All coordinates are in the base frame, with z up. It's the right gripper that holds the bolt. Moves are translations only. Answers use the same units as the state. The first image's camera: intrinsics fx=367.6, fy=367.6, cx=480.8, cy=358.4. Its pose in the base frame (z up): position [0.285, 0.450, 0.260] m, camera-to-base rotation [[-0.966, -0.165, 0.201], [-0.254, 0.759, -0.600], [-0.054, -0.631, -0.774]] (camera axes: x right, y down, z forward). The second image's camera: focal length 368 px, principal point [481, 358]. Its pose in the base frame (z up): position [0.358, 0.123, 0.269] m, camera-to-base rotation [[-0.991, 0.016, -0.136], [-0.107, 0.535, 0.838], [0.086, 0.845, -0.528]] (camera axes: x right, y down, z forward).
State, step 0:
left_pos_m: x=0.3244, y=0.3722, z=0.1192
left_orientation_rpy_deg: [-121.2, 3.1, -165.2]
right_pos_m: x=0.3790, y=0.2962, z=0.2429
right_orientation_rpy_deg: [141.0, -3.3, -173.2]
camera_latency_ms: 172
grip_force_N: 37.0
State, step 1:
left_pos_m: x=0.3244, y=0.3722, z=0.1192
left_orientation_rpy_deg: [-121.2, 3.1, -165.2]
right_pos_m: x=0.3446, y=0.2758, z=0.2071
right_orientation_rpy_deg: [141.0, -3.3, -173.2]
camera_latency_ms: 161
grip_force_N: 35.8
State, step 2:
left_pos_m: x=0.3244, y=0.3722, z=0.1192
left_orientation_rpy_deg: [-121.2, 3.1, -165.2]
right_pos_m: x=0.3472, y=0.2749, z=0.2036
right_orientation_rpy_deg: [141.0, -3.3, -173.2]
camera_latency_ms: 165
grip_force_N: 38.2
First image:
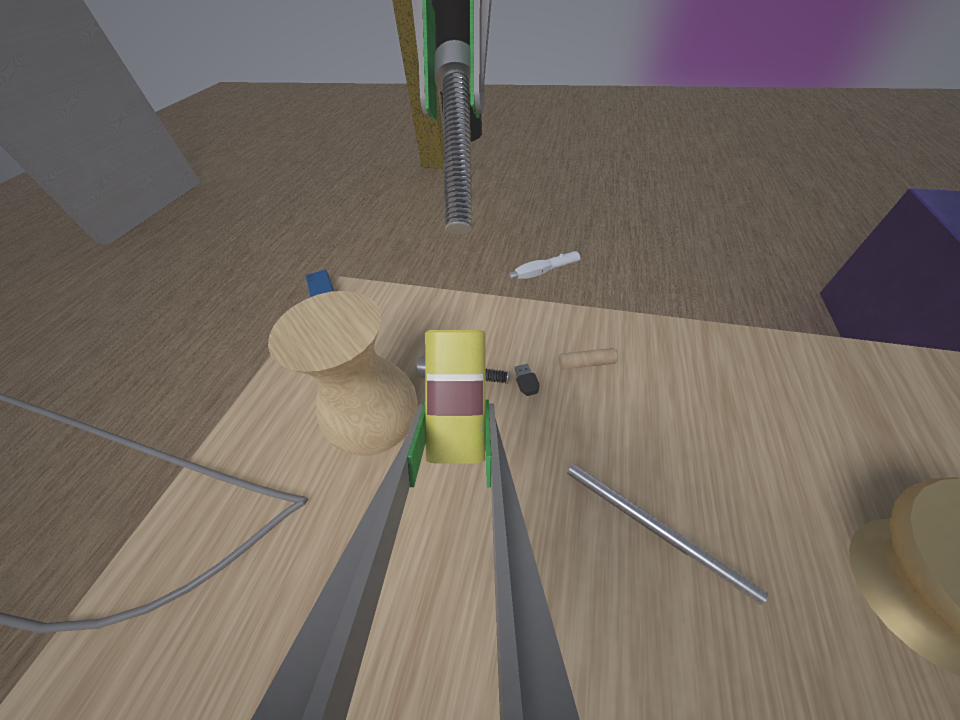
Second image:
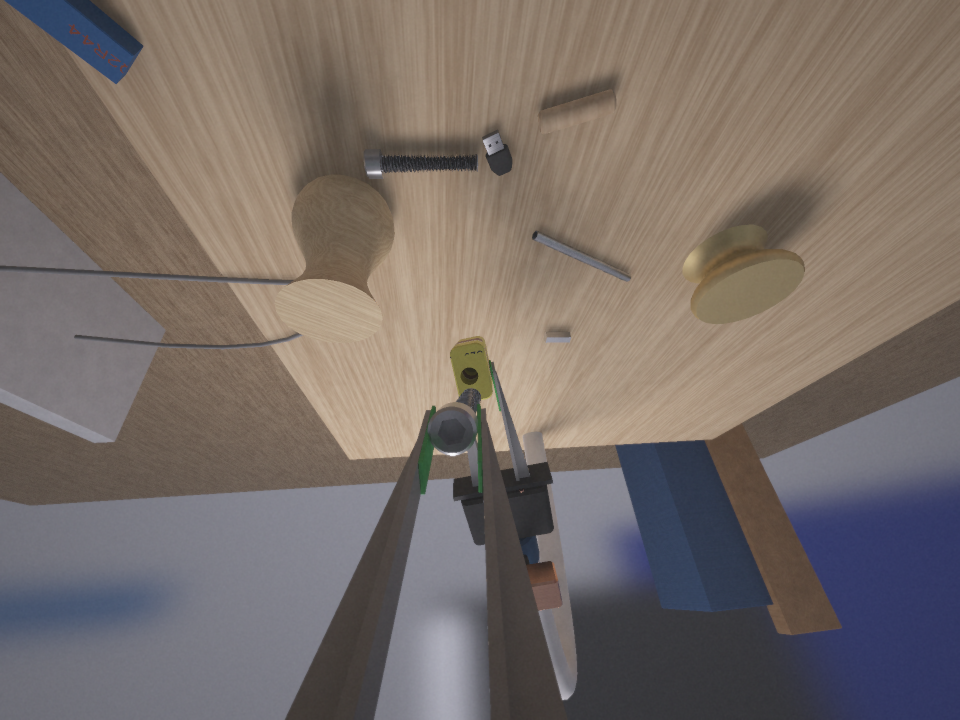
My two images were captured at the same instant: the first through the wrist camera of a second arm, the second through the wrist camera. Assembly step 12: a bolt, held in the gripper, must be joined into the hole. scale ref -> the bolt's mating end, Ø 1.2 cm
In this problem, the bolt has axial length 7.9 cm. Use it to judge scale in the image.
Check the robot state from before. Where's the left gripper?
x=0.3244, y=0.3722, z=0.1192
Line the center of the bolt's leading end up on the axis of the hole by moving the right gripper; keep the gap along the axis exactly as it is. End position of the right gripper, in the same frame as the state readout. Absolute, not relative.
x=0.3507, y=0.2726, z=0.2001
